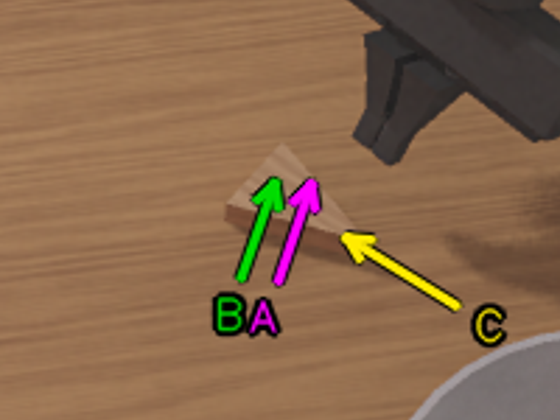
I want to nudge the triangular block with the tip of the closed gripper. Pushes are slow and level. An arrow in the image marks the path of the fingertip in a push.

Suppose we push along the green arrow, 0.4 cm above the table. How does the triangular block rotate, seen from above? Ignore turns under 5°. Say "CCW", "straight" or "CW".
CW
